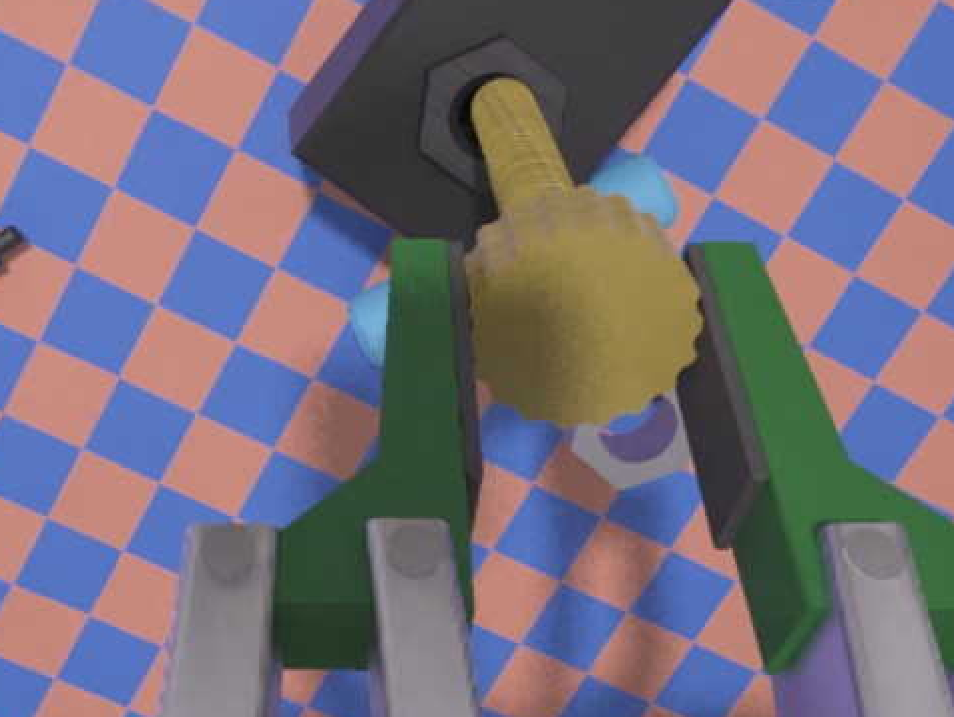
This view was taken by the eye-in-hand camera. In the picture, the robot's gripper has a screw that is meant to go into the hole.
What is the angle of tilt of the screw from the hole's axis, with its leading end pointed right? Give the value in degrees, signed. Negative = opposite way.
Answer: 3

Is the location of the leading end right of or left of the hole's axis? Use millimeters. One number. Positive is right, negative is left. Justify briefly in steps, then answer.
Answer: Leading end at (502, 107), hole at (493, 118)
Gap along the axis ≈ 1.1 mm
Pushed straight in, it lands at (501, 106)
Its miss has a component of 7.2 px right
Scale that way ≈ 6.39 px/mm
Offset = 7.2 / 6.39 = 1.1 mm
Answer: 1.1

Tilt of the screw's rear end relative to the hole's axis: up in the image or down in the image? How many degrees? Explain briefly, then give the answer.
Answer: Leading end at (502, 107)
50 mm back along its center line: (557, 260)
If it were straight, that would be at (591, 173)
The difference has a component of 88.7 px down in the image
At about 8.68 px/mm, that's 88.7 / 8.68 = 10.2 mm
Its rear end leans asin(10.2 / 50) = 12° that way, so its leading end points up in the image
Answer: 12 degrees down

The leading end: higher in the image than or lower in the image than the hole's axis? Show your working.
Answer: Leading end at (502, 107), hole at (493, 118)
Gap along the axis ≈ 1.1 mm
Pushed straight in, it lands at (501, 106)
Its miss has a component of 11.8 px up in the image
Scale that way ≈ 6.42 px/mm
Offset = 11.8 / 6.42 = 1.8 mm
Answer: Higher
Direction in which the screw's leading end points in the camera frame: [0.01, -0.46, 0.89]
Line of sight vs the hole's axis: 14 degrees
